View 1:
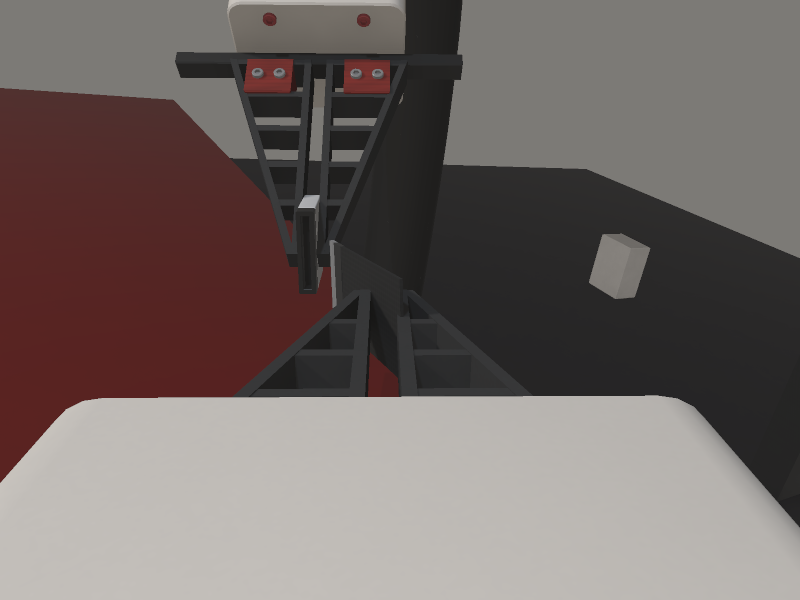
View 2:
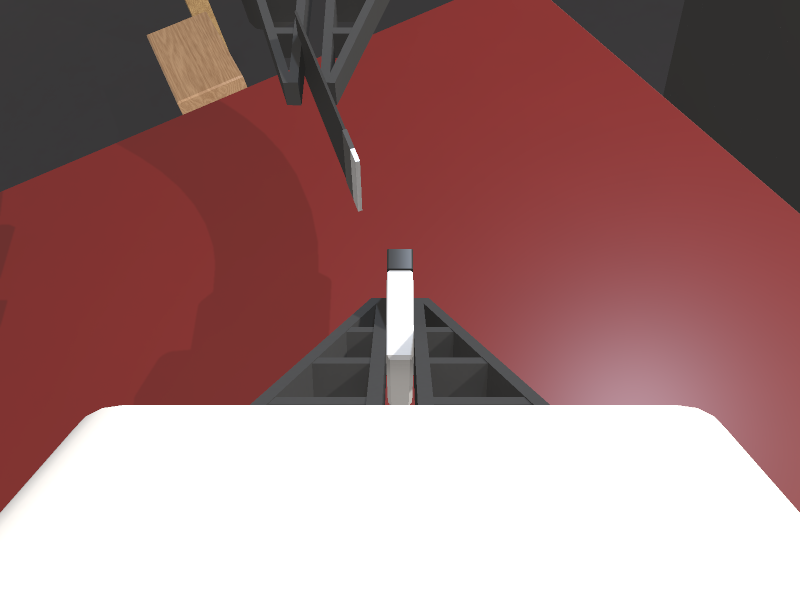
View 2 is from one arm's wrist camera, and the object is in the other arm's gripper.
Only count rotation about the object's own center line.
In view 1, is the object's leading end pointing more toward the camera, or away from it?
Away
